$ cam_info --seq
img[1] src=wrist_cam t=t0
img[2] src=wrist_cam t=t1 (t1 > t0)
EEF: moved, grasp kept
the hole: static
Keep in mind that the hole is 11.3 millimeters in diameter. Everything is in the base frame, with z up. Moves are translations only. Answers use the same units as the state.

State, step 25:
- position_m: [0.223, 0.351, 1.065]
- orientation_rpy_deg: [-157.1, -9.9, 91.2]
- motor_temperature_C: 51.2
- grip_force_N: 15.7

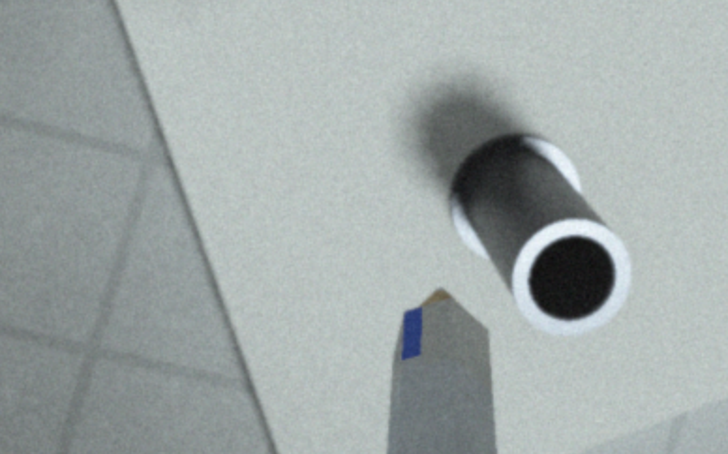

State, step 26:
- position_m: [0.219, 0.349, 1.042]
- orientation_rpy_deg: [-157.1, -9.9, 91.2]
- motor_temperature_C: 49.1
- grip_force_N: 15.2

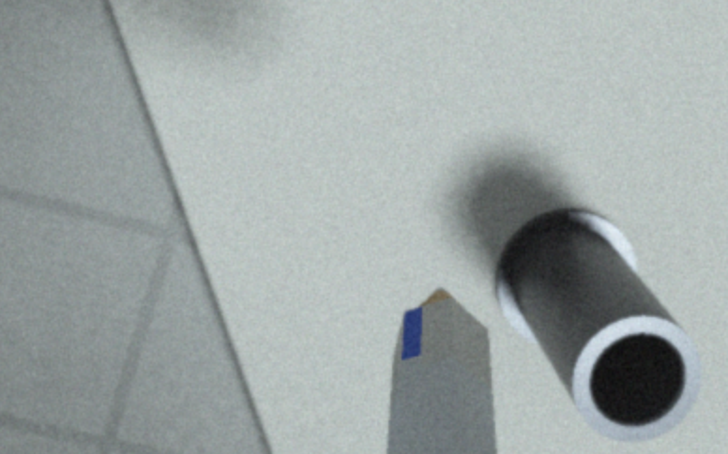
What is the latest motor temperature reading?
49.1 C
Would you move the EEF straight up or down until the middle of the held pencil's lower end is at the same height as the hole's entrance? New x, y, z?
[0.219, 0.349, 1.025]
